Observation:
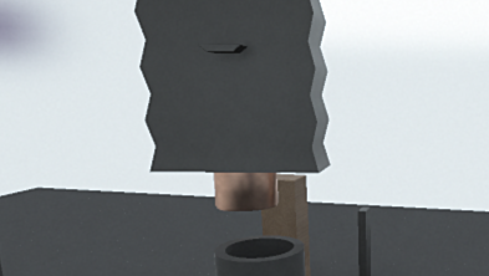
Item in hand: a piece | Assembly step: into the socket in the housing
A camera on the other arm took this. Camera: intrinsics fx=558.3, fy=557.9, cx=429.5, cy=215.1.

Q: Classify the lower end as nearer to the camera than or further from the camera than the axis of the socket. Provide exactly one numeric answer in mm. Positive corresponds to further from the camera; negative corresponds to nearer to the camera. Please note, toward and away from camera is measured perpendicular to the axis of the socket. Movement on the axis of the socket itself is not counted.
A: 5
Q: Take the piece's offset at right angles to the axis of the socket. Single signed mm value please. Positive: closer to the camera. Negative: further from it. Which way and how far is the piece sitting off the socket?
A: -5
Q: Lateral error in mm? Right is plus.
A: -2 mm
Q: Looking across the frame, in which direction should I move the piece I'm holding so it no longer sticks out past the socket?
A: To the right.
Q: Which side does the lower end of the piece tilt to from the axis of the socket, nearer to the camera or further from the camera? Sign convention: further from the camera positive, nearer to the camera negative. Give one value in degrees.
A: -3
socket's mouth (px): (260, 247)
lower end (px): (247, 205)
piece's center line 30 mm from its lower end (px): (237, 39)
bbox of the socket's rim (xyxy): [224, 238, 294, 258]
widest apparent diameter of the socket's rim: 69 px
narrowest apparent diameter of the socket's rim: 20 px
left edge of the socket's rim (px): (224, 250)
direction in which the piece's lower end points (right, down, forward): [-0.01, 0.98, 0.21]
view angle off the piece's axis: 80°
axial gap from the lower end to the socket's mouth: 7 mm
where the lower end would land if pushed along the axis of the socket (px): (249, 240)
